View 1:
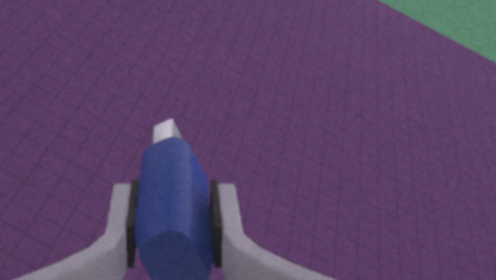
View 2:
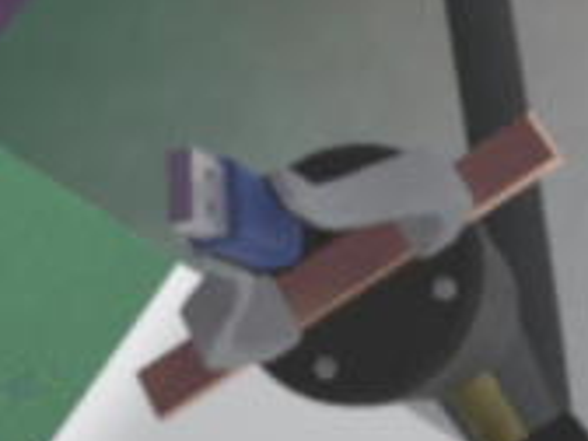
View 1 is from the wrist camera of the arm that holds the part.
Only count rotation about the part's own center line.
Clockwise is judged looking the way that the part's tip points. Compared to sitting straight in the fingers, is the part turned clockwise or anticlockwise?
anticlockwise
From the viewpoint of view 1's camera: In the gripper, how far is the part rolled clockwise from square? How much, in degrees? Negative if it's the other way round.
-26
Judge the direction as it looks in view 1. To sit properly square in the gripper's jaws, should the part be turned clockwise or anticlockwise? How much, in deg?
clockwise, 26°
